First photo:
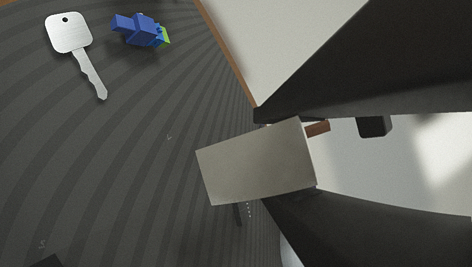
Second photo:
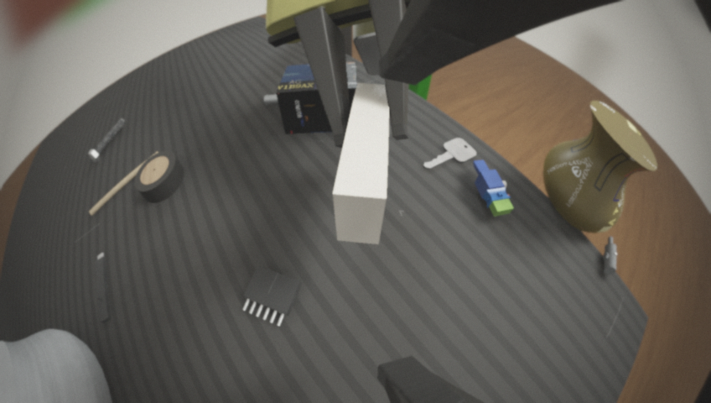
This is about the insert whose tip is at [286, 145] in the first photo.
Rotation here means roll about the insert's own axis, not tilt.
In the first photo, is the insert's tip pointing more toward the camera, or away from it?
Away

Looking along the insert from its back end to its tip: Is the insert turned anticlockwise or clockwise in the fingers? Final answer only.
Anticlockwise

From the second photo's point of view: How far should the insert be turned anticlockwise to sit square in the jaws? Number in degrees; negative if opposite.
17.8

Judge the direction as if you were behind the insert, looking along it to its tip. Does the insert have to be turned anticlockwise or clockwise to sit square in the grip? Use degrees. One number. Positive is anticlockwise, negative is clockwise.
-17.8
